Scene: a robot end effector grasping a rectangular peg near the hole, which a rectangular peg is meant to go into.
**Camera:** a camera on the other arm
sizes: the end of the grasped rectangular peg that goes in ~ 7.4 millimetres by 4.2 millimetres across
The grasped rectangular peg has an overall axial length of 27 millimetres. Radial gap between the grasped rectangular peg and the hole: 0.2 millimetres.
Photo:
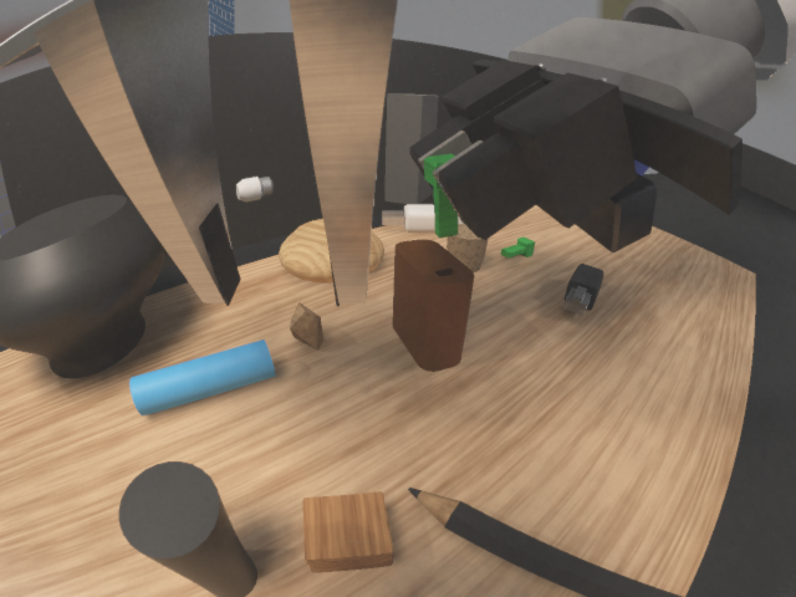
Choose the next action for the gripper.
Tilt the rectangular peg's rear end 5° right and 6° away from the camera, pivoting on its tip. Twist it 5° counterclockwise, as seen from its rear end. Move the rectangular peg 1.1 mm right. Then guide it straight in.
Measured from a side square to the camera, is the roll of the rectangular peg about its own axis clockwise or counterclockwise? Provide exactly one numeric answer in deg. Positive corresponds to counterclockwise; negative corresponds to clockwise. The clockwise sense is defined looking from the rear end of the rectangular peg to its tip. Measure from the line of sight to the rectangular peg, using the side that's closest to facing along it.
23
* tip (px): (446, 234)
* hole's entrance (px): (446, 271)
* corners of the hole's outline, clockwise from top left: (434, 270), (452, 267), (458, 273), (439, 276)
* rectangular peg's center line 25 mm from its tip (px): (444, 165)
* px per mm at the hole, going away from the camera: 1.2
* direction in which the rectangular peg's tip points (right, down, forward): [0.08, 0.80, 0.59]
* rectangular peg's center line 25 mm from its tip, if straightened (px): (452, 163)
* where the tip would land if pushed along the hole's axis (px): (443, 271)
